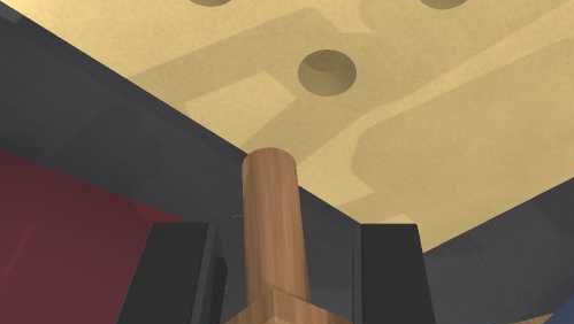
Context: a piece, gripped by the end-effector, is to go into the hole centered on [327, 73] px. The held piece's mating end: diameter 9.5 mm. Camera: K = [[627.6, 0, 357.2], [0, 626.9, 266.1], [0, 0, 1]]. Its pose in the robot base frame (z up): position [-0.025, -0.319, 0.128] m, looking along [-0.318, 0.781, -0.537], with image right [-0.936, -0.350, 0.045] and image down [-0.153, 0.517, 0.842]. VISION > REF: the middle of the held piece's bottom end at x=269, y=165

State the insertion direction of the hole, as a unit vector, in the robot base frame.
[0.00, 0.00, -1.00]
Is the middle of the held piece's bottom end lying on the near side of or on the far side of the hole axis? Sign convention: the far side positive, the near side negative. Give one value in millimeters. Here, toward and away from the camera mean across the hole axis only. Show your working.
Tip at x=269, y=165, hole at x=327, y=73
Gap along the axis ≈ 27.8 mm
Pushed straight in, it lands at x=273, y=60
Its miss has a component of 11.2 px to the near side
Scale that way ≈ 3.95 px/mm
Offset = 11.2 / 3.95 = 2.8 mm
So: -2.8
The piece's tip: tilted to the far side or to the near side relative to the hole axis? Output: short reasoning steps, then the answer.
Tip at x=269, y=165
30 mm back along its center line: x=279, y=306
If it were straight, that would be at x=263, y=315
The difference has a component of 7.7 px to the near side
At about 3.21 px/mm, that's 7.7 / 3.21 = 2.4 mm
Its back end leans asin(2.4 / 30) = 5° that way, so its tip points to the far side
So: far side
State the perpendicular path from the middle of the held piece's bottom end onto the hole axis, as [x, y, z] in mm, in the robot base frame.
[-11.3, -0.3, 0.0]
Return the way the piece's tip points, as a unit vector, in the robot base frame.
[0.06, 0.10, -0.99]
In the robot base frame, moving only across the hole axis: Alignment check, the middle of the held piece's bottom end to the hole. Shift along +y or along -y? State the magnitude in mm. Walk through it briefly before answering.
Move right ≈ 10.9 mm, along [-0.96, -0.27, 0.00]
Move to the far side ≈ 2.8 mm, along [-0.27, 0.96, 0.00]
y: 10.9 × -0.27 + 2.8 × 0.96 = -0.3 mm
So: 0.3 mm -y
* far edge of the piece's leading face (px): x=270, y=182
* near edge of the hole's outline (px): x=328, y=49
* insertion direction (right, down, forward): [-0.05, -0.84, 0.54]
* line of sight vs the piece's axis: 44°
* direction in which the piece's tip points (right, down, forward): [-0.13, -0.79, 0.59]
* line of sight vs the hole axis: 40°
